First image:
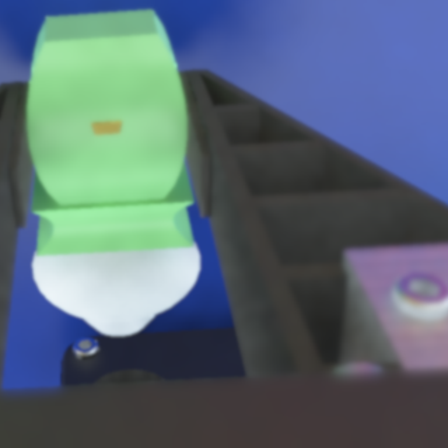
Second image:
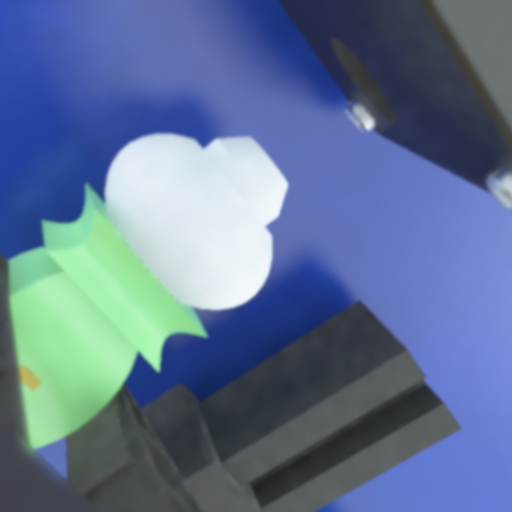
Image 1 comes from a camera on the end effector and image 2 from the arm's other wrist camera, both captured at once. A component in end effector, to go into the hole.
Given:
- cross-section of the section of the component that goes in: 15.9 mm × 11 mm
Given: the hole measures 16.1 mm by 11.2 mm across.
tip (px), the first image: (119, 323)
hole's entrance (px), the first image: (129, 389)
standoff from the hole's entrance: 16.5 mm
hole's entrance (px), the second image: (363, 81)
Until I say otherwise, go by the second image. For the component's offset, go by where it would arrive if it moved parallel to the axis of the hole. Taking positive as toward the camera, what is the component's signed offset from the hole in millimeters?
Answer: -1.8 mm
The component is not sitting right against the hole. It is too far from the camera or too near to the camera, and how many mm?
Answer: Too far from the camera, by 1.8 mm.
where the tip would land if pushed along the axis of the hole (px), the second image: (363, 85)
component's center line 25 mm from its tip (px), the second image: (140, 263)
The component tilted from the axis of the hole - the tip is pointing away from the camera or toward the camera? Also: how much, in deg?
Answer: 1° away
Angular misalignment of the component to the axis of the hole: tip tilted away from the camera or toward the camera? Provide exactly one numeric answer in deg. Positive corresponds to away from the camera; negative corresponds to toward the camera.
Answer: 1
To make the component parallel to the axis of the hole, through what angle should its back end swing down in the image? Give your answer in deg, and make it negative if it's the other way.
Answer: 0
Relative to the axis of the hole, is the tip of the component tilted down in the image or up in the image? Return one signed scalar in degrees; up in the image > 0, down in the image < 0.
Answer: 0
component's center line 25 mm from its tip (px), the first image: (113, 222)
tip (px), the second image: (268, 160)
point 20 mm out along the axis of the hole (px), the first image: (124, 314)
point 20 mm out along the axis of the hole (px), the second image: (248, 173)
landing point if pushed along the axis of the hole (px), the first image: (124, 384)
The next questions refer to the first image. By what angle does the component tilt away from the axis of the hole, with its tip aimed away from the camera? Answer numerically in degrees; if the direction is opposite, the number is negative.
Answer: 1
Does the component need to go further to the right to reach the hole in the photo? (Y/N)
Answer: Y
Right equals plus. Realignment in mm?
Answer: 1.0 mm
